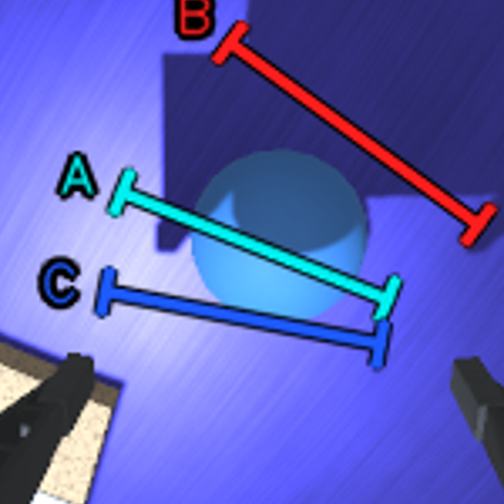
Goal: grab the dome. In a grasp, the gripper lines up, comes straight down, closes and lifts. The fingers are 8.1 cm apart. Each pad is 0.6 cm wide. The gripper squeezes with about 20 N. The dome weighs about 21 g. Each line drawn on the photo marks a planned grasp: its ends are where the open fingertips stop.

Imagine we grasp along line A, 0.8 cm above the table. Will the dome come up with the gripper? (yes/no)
yes
